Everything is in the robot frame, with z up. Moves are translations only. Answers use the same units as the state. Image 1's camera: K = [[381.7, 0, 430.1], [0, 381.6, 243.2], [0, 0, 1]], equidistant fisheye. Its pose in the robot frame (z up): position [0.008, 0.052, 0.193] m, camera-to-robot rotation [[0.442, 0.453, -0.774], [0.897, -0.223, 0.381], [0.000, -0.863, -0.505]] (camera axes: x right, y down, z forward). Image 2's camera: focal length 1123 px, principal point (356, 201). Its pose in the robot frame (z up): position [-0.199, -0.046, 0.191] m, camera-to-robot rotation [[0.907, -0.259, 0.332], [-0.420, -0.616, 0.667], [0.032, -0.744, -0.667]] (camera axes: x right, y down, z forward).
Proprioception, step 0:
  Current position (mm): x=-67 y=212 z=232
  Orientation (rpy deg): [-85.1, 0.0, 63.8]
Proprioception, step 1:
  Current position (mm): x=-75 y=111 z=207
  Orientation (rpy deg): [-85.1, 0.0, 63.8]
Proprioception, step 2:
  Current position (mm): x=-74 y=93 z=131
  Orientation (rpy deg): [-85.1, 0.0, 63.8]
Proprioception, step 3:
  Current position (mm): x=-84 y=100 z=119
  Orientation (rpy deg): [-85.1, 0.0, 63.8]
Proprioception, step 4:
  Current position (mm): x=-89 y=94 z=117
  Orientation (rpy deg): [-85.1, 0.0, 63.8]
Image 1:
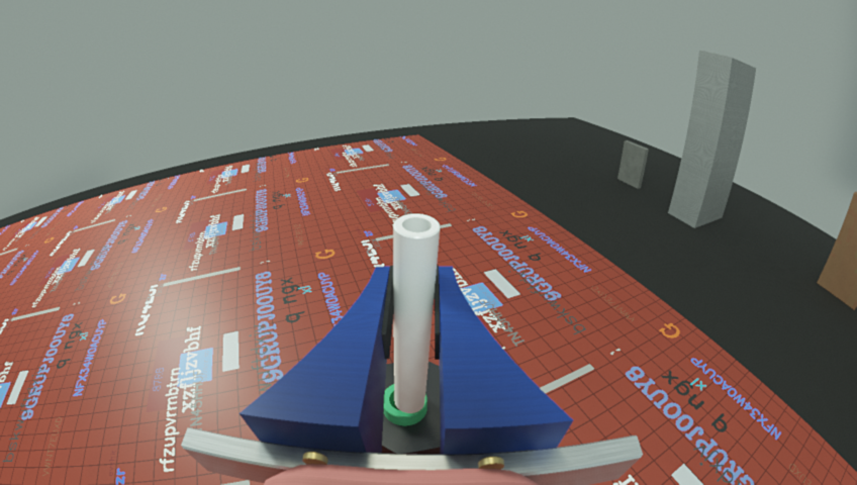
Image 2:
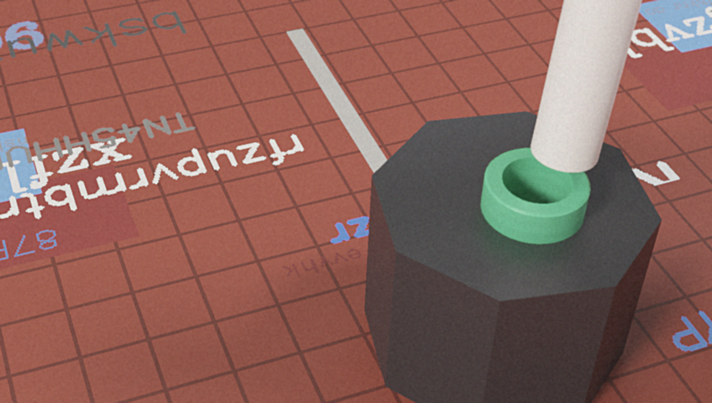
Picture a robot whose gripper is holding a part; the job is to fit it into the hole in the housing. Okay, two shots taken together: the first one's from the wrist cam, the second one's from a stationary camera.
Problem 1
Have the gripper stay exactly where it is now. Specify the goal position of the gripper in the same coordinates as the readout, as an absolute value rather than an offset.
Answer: x=-89 y=94 z=117

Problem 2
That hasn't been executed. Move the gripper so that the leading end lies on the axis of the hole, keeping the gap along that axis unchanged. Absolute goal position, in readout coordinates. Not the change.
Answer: x=-95 y=94 z=117
